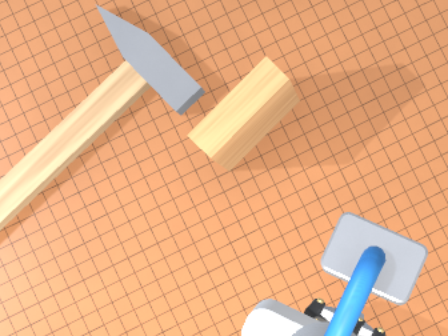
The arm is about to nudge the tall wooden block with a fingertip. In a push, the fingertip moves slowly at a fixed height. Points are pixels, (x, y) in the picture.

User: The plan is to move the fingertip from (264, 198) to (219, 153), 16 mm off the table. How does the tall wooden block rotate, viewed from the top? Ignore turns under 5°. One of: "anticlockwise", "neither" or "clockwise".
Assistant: clockwise
